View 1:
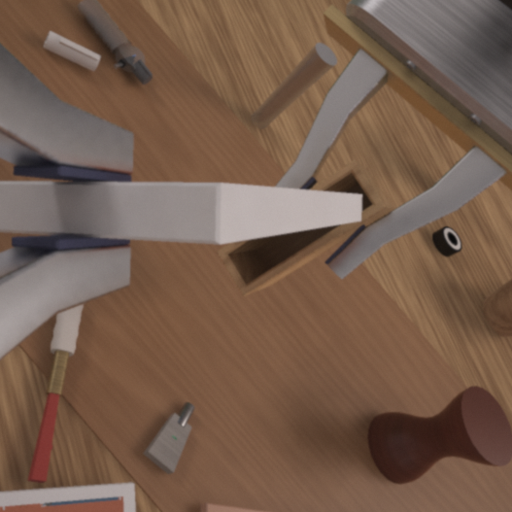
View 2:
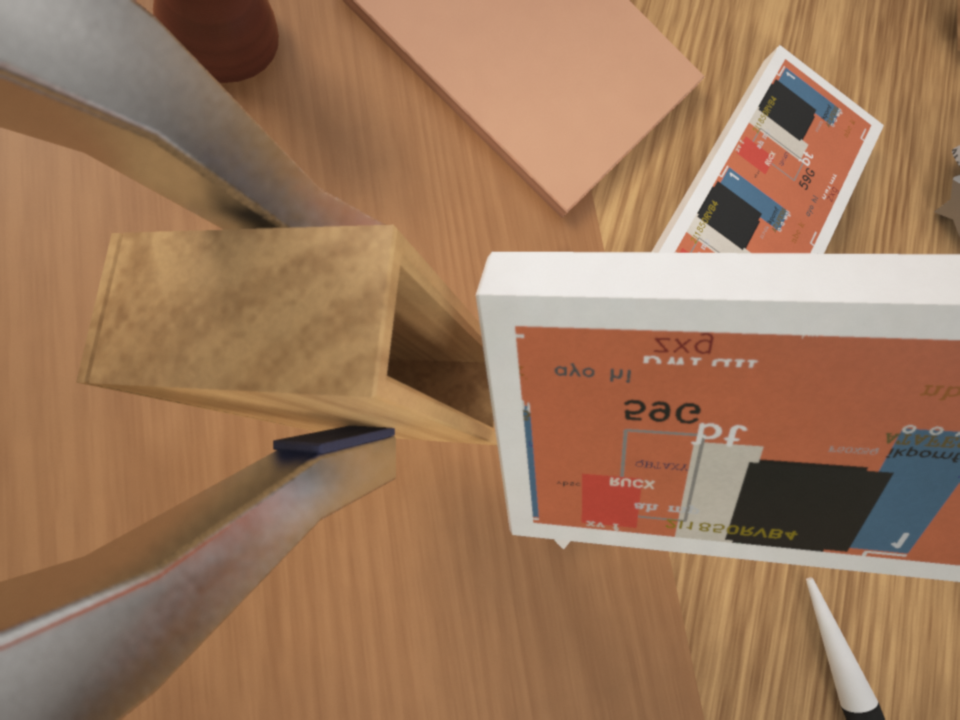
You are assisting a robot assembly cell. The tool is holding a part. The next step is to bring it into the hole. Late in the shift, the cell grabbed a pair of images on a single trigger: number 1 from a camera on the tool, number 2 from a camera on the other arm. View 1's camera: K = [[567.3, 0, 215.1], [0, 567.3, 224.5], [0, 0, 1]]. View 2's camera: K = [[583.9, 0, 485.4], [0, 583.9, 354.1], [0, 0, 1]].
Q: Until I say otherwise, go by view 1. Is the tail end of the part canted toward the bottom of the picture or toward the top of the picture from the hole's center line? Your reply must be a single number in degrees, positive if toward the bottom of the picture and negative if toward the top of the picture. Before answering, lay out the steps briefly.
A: Tip at (288, 205)
50 mm back along its center line: (244, 206)
If it were straight, that would be at (251, 202)
The difference has a component of 3.9 px toward the bottom of the picture
At about 3.05 px/mm, that's 3.9 / 3.05 = 1.3 mm
Its tail end leans asin(1.3 / 50) = 1° that way, so its tip points toward the top of the picture
Answer: 1

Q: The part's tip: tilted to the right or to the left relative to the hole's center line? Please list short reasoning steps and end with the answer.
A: Tip at (288, 205)
50 mm back along its center line: (244, 206)
If it were straight, that would be at (251, 202)
The difference has a component of 6.3 px to the left
At about 2.9 px/mm, that's 6.3 / 2.9 = 2.2 mm
Its tail end leans asin(2.2 / 50) = 3° that way, so its tip points to the right
Answer: Right

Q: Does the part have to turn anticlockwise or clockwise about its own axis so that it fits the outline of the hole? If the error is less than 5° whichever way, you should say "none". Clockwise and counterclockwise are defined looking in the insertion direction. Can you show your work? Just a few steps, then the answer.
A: Across its tip, its midline runs from (288, 217) to (289, 194)
Matched to the hole, that would run from (294, 215) to (282, 196)
So it's rolled about 35° clockwise
Answer: Anticlockwise

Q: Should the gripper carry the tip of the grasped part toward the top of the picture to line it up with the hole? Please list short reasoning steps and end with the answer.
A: Tip at (288, 205), hole at (296, 230)
Gap along the axis ≈ 9.0 mm
Pushed straight in, it lands at (294, 206)
Its miss has a component of 24.3 px toward the top of the picture
Scale that way ≈ 2.36 px/mm
Offset = 24.3 / 2.36 = 10.3 mm
Answer: No

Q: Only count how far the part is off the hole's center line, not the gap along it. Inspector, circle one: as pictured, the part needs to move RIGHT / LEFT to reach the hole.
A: Right

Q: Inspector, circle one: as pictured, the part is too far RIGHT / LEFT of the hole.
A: Left
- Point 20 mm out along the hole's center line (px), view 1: (284, 231)
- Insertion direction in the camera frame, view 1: [0.37, -0.01, 0.93]
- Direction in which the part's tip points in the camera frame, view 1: [0.41, -0.04, 0.91]
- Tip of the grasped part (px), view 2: (500, 415)
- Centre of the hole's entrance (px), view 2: (462, 366)
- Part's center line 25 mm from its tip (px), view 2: (651, 425)
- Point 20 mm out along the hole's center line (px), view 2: (570, 370)
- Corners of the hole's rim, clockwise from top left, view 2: (403, 261), (502, 363), (497, 428), (389, 374)
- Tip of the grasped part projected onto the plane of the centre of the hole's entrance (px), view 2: (450, 412)

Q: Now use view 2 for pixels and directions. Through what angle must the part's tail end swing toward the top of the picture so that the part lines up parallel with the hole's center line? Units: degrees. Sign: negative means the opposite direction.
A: 1

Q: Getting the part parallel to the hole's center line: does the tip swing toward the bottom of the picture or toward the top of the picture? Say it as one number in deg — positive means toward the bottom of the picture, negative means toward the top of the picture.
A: 1
